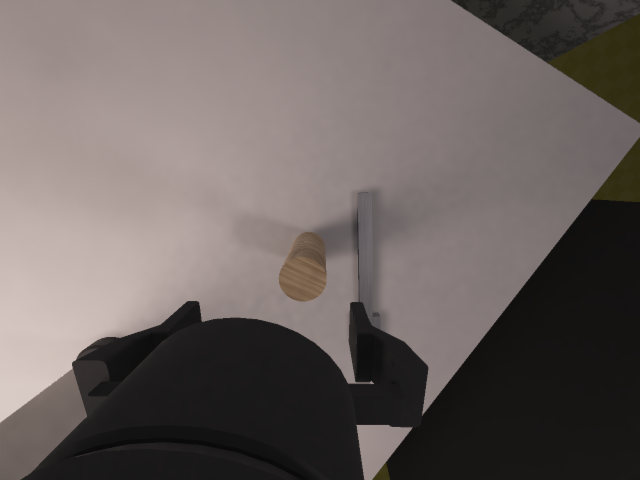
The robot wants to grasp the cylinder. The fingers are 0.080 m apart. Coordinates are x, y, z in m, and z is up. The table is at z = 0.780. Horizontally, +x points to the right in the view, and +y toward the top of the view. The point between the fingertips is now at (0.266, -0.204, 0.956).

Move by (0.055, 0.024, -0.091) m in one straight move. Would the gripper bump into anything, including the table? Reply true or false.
true
